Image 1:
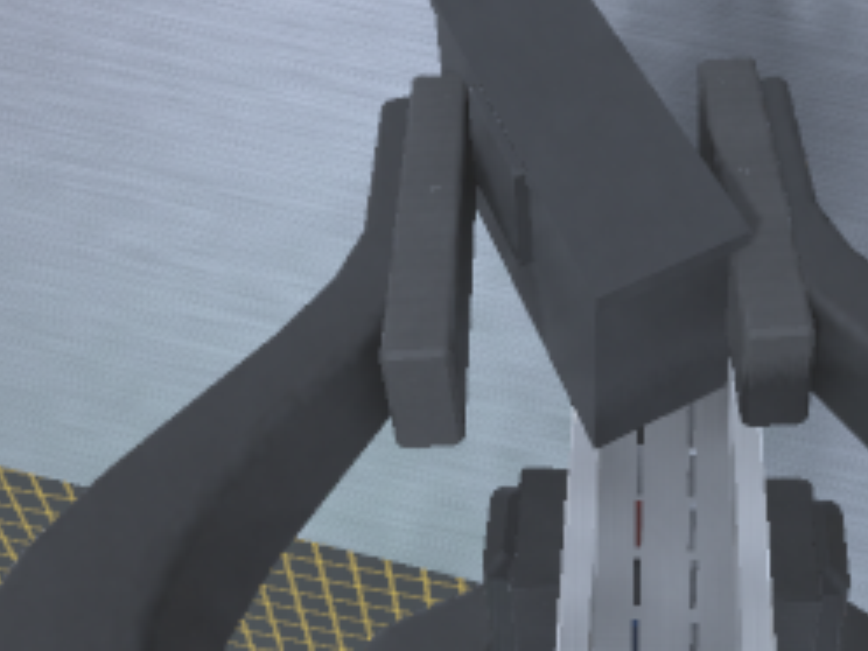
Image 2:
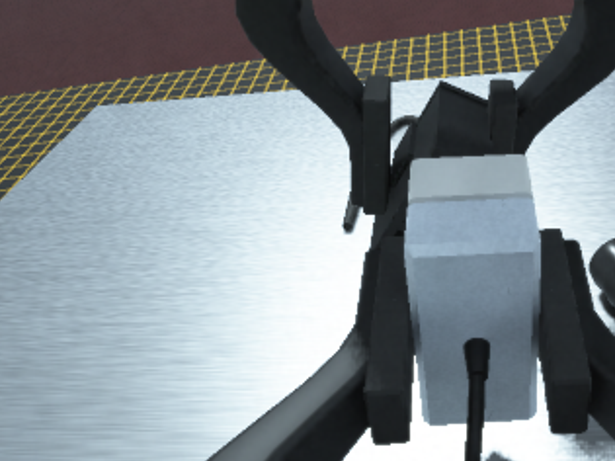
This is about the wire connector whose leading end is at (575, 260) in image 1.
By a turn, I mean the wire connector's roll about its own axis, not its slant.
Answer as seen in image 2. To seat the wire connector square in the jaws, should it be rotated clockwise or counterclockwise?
Counterclockwise

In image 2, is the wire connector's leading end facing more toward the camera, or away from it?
Toward

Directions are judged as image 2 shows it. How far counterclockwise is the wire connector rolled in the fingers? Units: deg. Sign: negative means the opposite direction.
-23
